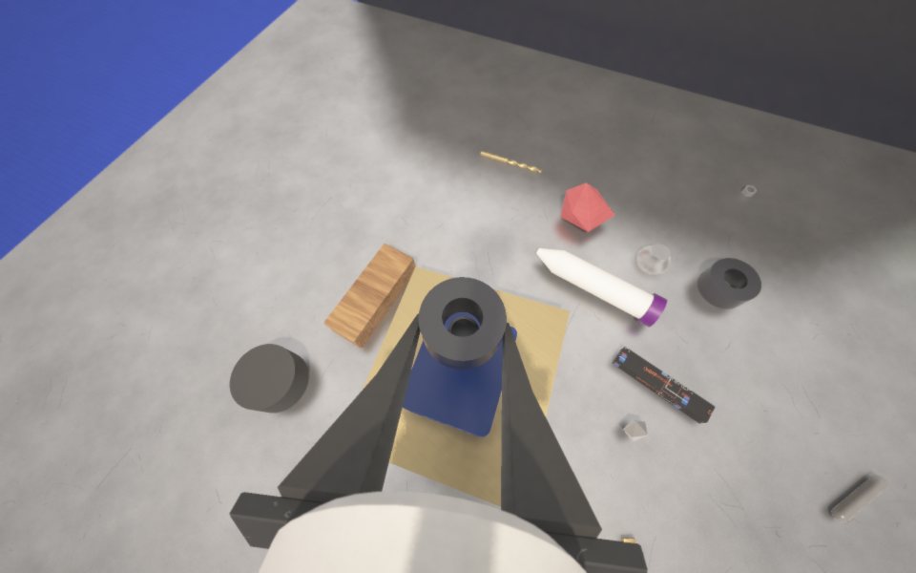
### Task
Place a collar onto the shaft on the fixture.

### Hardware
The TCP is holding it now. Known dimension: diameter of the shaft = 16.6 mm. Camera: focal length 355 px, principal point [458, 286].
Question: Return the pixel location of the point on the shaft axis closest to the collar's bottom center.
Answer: [462, 326]

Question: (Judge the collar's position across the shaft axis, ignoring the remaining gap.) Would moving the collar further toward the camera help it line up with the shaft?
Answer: No

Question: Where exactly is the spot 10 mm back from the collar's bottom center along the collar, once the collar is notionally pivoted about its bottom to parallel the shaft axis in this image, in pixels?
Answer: [461, 323]

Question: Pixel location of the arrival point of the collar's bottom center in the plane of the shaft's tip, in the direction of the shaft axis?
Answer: [462, 333]

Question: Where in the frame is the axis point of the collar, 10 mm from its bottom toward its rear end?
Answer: [462, 323]

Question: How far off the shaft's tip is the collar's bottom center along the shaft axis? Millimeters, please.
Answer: 7.0 mm

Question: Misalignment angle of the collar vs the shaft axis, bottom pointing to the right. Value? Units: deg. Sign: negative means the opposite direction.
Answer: -2.3

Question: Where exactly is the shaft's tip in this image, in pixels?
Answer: [463, 330]

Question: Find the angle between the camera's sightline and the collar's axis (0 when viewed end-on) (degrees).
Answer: 17.1 degrees

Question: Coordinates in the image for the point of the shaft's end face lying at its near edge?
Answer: [464, 342]

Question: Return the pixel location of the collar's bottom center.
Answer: [462, 329]

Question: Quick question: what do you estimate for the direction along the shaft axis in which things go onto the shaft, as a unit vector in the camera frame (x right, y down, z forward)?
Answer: [0.04, 0.41, 0.91]

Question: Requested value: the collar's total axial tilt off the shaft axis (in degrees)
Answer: 2.3 degrees
